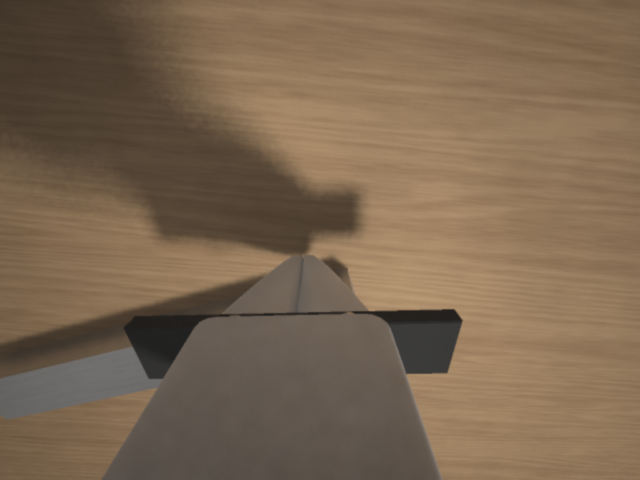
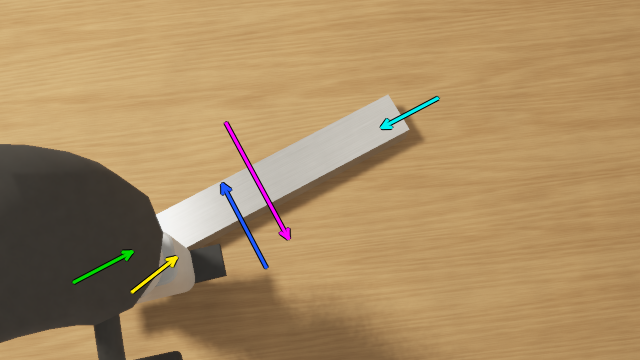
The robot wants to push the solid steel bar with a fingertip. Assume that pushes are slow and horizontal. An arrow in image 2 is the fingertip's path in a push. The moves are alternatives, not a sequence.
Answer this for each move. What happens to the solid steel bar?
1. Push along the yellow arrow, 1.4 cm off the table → It slides along with almost no turn.
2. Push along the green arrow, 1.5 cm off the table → It slides along with almost no turn.
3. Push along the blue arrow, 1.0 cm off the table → It slides, and turns clockwise by about 20° (seen from above).
